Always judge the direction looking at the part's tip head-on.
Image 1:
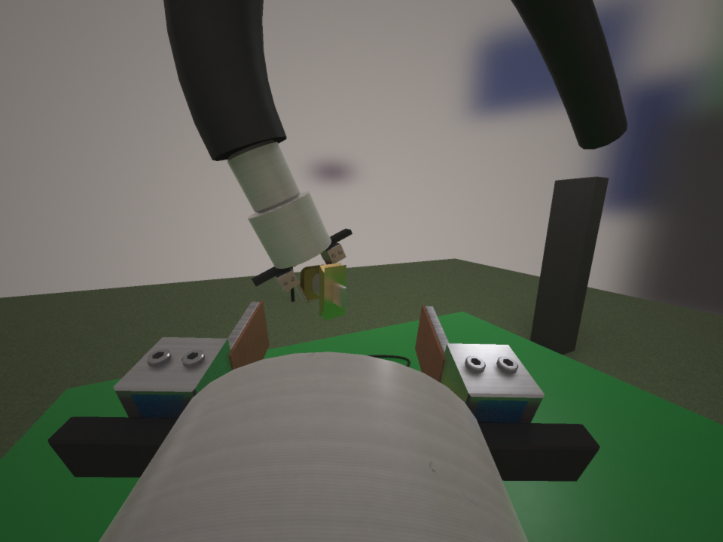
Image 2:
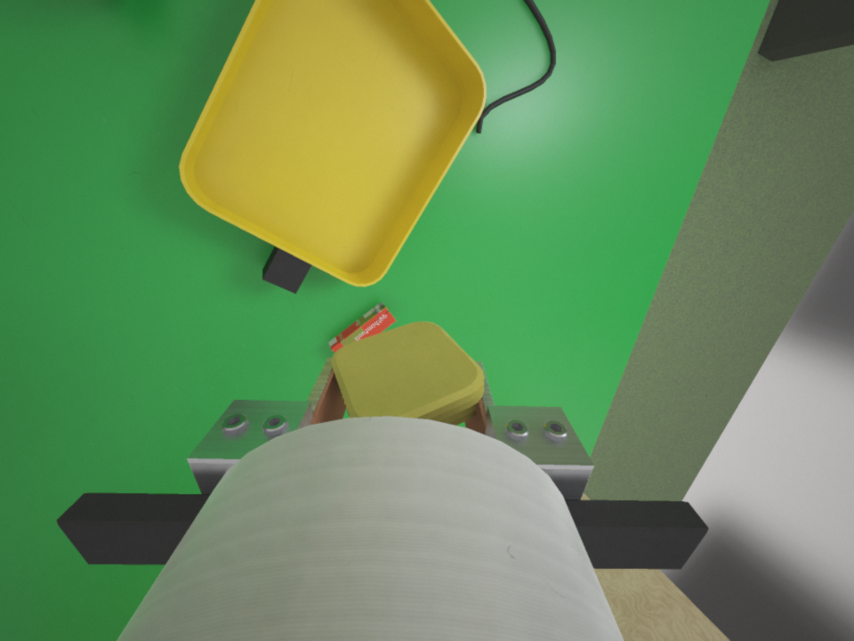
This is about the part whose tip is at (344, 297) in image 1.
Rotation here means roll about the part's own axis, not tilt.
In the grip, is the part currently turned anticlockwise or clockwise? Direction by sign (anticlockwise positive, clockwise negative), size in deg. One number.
-25
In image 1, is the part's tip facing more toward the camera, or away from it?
toward
